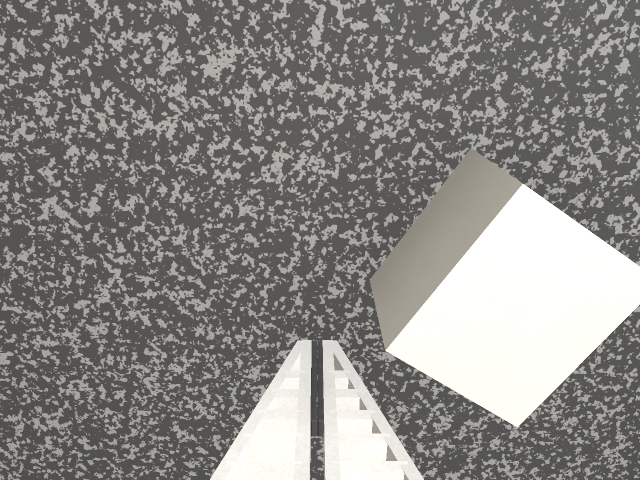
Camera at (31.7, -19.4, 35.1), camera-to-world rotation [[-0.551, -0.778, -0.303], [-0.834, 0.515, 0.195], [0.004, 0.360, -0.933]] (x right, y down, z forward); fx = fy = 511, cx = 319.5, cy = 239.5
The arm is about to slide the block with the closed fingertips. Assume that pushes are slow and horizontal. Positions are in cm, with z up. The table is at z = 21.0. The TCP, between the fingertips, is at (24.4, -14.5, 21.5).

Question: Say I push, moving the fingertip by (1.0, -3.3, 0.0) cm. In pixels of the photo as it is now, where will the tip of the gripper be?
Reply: (392, 269)

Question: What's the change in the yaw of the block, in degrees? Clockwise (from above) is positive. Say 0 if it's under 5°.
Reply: 13
